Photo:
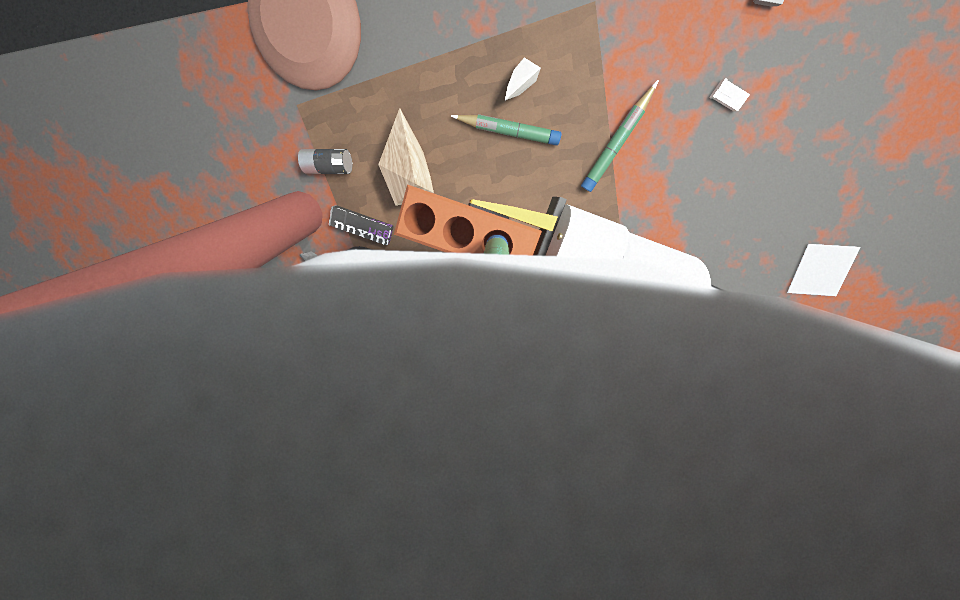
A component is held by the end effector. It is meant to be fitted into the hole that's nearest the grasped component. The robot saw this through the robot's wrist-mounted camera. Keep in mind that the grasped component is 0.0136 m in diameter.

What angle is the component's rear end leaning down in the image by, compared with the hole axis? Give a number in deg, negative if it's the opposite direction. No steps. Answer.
+6

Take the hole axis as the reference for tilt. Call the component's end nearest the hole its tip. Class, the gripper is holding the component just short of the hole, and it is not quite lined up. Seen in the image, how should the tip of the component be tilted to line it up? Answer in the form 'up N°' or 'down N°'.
down 6°

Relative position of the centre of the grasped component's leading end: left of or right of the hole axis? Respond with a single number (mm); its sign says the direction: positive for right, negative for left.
-0.1

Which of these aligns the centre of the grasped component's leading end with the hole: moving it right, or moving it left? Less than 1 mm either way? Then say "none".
none
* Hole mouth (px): (497, 245)
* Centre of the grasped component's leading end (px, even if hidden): (496, 245)
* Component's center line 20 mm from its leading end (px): (496, 251)
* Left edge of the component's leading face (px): (487, 245)
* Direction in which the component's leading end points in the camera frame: [0.06, -0.32, 0.94]
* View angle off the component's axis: 10°

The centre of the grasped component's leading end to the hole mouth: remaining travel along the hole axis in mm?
Can't tell exactly from nearly end-on: about 0 to 10 mm. A side view would help.
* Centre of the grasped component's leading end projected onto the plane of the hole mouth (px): (496, 244)
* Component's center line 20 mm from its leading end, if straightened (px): (496, 248)
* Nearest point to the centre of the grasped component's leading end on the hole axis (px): (497, 246)
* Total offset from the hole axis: 0.6 mm
